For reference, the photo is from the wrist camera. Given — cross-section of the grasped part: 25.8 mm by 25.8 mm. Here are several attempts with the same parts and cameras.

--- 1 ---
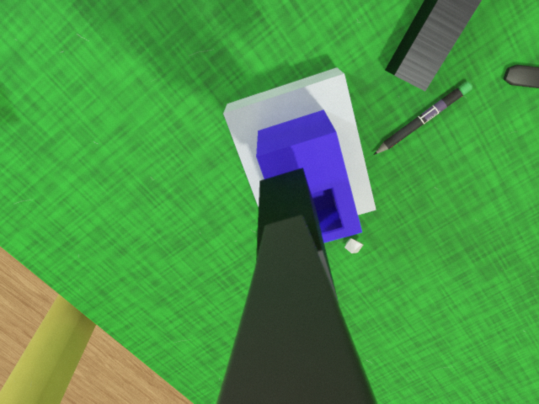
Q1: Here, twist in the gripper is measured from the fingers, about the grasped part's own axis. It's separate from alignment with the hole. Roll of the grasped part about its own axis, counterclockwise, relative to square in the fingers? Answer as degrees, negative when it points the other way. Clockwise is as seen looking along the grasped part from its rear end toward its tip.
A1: 0.0
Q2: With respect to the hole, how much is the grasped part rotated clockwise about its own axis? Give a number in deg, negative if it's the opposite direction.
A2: 0.0
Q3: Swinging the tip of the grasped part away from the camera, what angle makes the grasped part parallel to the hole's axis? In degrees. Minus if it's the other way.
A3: 0.0
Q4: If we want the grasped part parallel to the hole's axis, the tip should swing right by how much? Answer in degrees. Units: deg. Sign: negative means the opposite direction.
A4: 0.0
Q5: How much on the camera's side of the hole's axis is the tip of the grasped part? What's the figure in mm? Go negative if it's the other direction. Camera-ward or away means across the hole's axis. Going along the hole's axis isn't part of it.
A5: 26.0
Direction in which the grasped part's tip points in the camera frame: [-0.01, -0.44, 0.90]

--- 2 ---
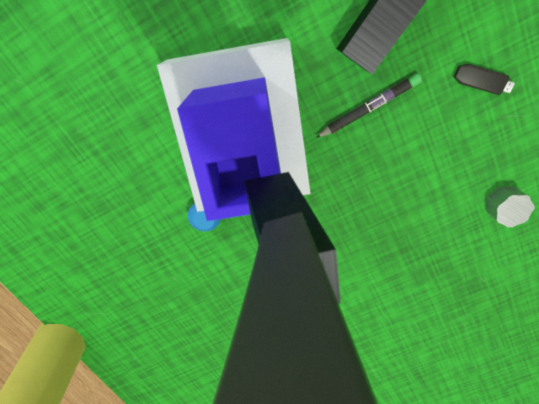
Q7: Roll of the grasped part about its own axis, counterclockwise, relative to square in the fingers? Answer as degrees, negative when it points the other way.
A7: -9.4
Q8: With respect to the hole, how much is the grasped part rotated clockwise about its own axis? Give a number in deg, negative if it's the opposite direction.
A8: 1.1
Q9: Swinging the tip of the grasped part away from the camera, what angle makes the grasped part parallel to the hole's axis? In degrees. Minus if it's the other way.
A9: -1.8
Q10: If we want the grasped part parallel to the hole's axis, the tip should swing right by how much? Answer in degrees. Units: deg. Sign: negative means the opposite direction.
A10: 8.6
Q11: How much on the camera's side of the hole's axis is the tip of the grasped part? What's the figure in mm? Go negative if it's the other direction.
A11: -2.5
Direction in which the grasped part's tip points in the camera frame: [-0.16, -0.41, 0.90]

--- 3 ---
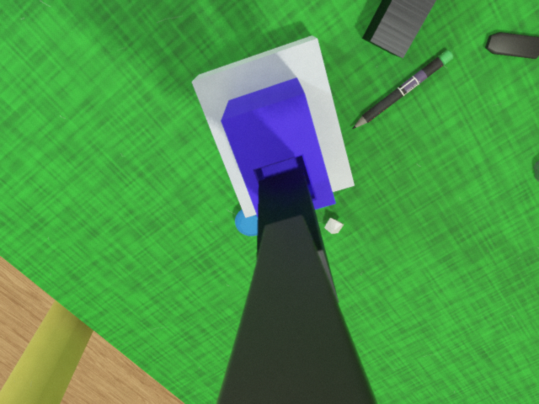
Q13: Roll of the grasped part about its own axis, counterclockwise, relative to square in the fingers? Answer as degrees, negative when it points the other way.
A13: 0.0
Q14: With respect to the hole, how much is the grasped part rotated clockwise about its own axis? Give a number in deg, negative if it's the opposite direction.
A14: 0.0
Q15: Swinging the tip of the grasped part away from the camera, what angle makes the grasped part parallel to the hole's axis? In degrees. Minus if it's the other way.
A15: 0.0
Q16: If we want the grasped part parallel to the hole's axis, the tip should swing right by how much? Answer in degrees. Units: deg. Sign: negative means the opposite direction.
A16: 0.0
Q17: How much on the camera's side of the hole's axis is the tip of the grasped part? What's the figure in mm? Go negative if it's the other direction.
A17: 0.0
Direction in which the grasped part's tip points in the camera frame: [-0.01, -0.43, 0.90]

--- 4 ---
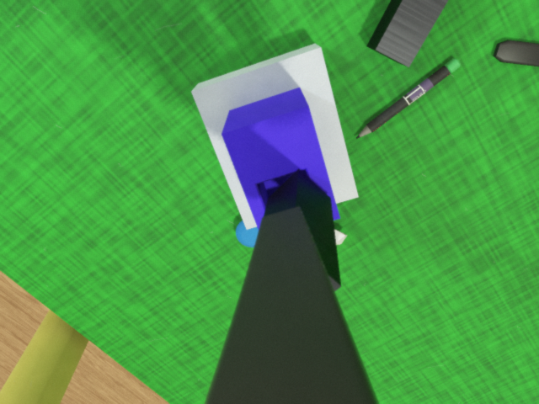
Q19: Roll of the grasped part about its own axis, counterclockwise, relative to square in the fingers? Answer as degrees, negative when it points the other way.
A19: 29.8
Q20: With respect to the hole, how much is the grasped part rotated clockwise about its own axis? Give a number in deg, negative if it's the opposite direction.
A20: -29.6
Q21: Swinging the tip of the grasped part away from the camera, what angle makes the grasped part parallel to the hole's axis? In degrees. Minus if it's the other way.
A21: -2.8
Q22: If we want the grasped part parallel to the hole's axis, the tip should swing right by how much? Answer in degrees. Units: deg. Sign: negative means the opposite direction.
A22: -5.8
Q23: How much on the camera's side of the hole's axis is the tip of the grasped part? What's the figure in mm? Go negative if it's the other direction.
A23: 0.9
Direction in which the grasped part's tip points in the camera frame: [0.09, -0.40, 0.91]

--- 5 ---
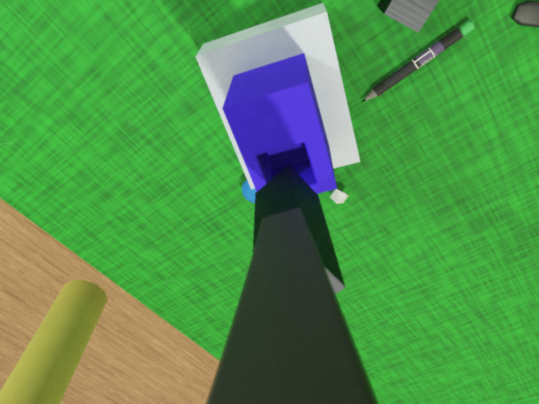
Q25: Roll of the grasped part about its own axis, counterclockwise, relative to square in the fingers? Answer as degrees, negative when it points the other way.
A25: 24.5
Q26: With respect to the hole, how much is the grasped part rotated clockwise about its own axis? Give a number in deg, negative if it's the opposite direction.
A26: -24.5
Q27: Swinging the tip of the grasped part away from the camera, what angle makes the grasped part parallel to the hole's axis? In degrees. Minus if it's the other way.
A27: -9.8
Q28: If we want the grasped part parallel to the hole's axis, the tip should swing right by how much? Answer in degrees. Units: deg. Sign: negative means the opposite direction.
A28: 3.1
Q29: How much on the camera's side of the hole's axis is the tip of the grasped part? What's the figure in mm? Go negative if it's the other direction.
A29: -3.9
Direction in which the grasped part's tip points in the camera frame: [-0.01, -0.43, 0.90]
